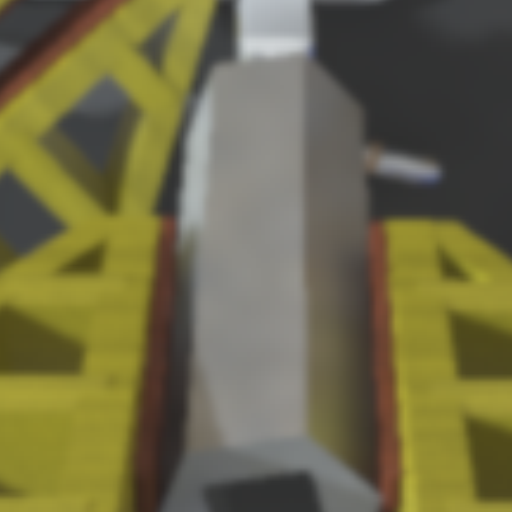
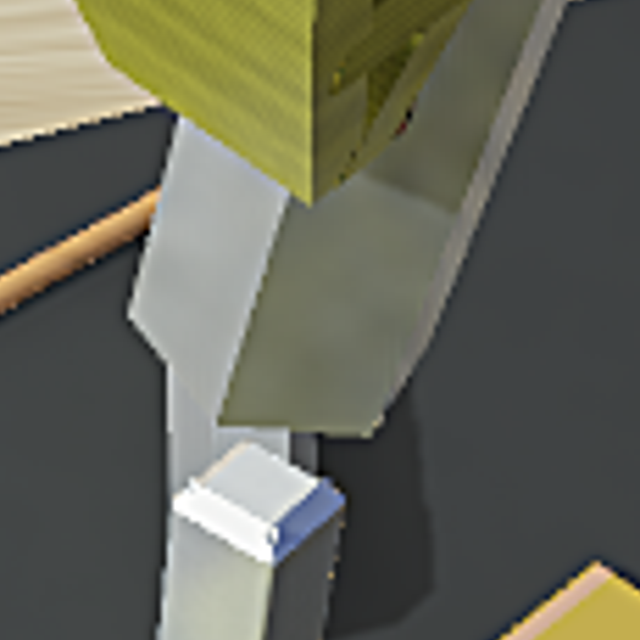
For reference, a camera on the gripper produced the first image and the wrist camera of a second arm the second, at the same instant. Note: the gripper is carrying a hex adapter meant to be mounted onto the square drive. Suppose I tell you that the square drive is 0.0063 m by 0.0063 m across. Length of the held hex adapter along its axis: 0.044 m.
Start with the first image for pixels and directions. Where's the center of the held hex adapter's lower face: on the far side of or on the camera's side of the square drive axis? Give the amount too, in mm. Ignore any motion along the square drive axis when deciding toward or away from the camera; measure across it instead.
0 mm
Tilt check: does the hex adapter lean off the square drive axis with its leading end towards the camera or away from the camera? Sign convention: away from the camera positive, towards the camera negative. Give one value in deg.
-9
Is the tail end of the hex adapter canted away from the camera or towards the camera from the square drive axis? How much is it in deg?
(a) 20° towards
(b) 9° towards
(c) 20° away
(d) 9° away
d
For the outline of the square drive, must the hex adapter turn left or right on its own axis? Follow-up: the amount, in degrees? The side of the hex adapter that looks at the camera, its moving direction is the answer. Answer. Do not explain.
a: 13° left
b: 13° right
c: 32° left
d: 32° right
b
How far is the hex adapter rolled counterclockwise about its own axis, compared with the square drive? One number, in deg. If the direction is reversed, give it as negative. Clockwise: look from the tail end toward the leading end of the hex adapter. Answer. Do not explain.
13
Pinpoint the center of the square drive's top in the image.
[275, 77]
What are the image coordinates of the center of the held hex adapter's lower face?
[274, 120]
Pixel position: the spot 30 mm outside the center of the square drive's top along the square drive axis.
[276, 236]
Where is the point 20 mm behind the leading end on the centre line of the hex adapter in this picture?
[272, 270]
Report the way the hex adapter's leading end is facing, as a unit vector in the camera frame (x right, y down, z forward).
[-0.04, -0.56, 0.83]
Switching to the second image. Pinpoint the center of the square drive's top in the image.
[261, 484]
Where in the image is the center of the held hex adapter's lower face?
[279, 332]
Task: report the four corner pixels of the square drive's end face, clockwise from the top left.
[186, 487], [250, 432], [336, 481], [273, 538]
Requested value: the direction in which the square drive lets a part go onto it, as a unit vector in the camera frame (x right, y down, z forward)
[-0.06, 0.68, 0.73]
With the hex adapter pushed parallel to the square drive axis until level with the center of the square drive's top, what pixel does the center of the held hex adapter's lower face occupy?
[258, 484]
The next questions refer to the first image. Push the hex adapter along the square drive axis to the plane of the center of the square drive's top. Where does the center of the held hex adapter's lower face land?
[274, 76]
